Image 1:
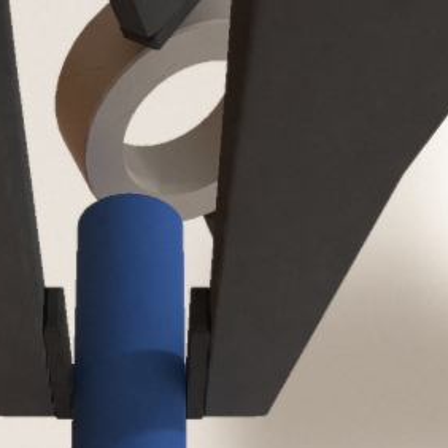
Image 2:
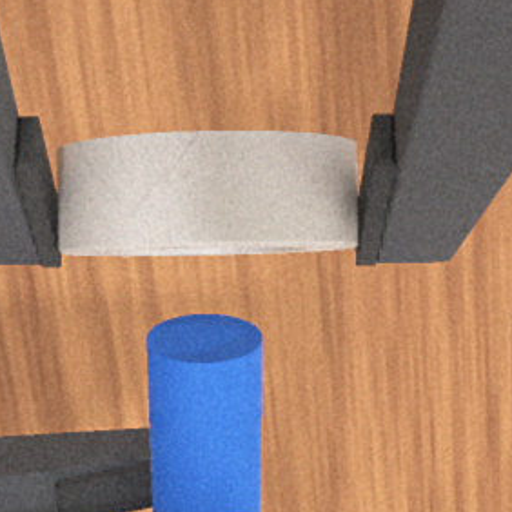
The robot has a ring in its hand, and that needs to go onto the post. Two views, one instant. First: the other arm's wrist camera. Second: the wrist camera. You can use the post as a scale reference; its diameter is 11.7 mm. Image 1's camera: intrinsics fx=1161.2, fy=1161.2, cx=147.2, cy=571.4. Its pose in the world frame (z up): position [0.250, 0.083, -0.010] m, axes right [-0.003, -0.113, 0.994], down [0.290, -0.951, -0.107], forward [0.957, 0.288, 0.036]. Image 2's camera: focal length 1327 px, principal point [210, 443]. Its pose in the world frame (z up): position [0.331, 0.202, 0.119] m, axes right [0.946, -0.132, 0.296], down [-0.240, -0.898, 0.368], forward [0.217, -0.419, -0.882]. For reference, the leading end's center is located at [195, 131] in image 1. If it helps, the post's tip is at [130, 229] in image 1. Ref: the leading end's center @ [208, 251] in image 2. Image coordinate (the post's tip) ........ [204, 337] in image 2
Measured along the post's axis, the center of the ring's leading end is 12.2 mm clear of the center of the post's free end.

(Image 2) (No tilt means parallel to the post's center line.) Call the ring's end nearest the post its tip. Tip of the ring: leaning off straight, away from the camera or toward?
Toward
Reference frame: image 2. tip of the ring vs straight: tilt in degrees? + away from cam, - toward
-23°
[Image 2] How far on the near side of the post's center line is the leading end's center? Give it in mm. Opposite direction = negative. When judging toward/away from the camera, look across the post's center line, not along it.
7.5
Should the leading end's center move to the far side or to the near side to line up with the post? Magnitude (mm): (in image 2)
7.5 mm to the far side
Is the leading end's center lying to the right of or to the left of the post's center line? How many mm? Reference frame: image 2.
0.5 mm right
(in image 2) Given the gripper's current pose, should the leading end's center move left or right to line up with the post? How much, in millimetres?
0.5 mm left
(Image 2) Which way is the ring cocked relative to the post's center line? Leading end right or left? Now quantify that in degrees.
1° right
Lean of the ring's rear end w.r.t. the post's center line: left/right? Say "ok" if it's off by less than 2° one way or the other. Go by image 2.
ok
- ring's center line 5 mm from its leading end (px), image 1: [178, 103]
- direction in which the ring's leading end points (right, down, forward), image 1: [0.38, 0.81, -0.45]
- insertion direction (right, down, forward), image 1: [0.00, 0.93, -0.38]
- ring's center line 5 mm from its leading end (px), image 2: [207, 195]
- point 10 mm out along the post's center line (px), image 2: [203, 243]
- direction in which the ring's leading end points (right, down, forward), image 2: [0.02, 0.99, 0.11]
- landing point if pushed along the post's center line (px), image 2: [210, 370]
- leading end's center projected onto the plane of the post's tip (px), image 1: [197, 219]
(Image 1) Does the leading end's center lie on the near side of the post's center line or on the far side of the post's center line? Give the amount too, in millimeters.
1.6 mm to the near side
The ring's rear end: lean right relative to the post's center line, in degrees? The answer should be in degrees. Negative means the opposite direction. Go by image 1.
-22
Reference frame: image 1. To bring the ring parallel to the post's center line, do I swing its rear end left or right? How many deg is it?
22° right
